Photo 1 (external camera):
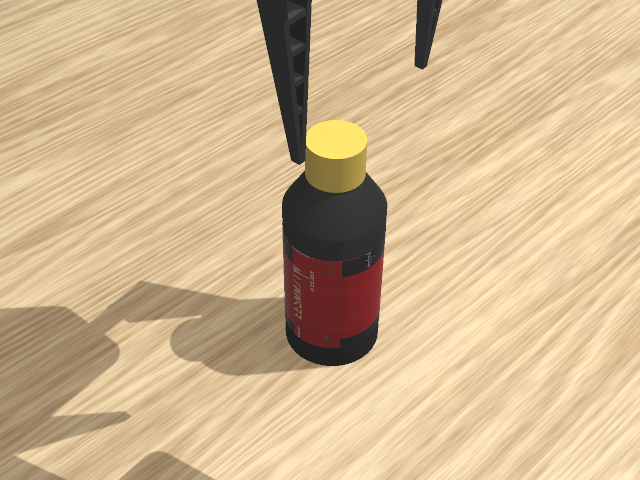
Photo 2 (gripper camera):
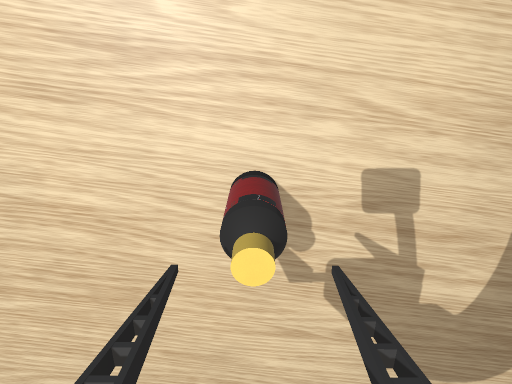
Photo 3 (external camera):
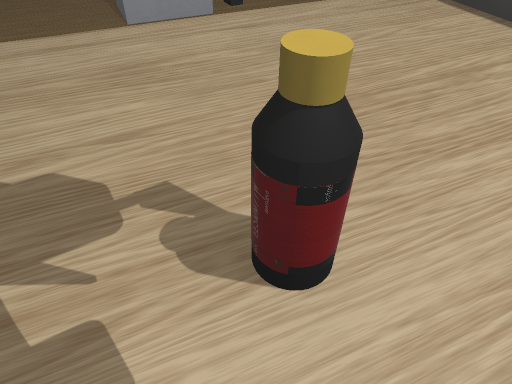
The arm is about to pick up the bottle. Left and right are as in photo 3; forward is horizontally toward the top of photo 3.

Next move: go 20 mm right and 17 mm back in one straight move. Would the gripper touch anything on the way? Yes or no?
No
